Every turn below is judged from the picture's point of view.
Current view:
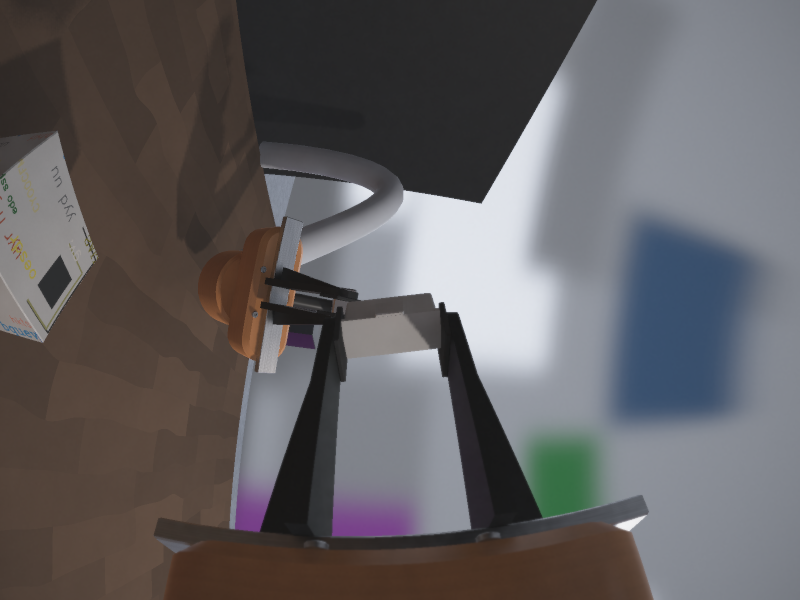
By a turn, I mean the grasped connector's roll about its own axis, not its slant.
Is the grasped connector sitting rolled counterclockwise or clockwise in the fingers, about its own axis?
counterclockwise
